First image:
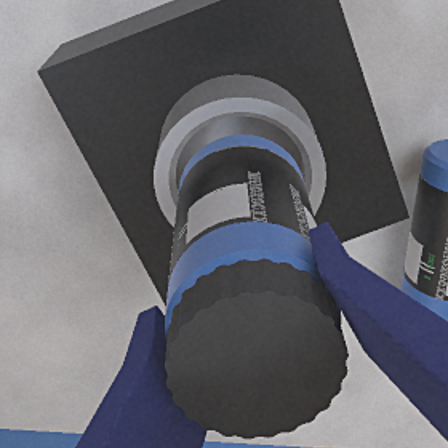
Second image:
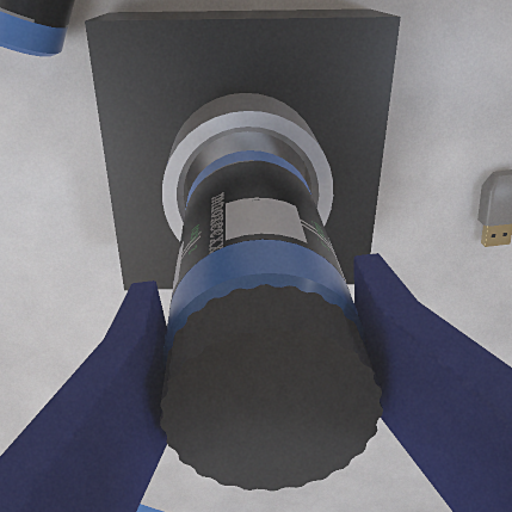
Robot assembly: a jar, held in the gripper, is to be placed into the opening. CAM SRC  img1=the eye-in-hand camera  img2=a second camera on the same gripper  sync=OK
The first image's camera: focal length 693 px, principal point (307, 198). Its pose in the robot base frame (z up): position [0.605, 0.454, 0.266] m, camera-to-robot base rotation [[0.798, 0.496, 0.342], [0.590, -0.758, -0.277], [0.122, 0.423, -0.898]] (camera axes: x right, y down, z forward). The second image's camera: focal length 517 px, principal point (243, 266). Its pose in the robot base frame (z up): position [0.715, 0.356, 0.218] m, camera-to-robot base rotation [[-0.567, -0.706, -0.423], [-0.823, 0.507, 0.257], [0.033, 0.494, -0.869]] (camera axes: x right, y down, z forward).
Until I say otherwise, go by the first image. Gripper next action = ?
It's lined up and straight, so guide it straight in.
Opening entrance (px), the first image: (241, 180)
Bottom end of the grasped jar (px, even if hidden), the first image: (242, 190)
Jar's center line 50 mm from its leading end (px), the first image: (249, 277)
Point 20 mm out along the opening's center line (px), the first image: (243, 208)
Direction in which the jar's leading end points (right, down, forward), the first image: [-0.12, -0.42, 0.90]
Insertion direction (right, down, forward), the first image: [-0.12, -0.42, 0.90]
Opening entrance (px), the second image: (248, 197)
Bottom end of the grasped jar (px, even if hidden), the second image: (249, 209)
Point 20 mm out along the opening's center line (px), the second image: (250, 224)
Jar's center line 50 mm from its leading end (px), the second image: (259, 301)
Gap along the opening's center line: 8.5 mm
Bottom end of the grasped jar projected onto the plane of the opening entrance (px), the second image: (248, 198)
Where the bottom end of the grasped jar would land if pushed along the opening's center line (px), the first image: (241, 179)
